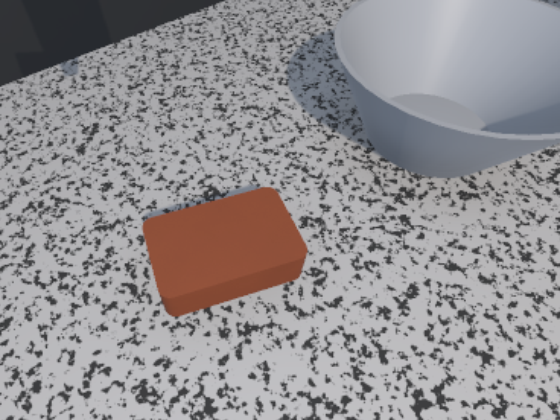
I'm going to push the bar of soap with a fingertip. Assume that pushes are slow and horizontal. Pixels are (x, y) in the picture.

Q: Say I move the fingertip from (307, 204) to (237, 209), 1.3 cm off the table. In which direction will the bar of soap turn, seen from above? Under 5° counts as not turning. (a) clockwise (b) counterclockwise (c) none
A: b
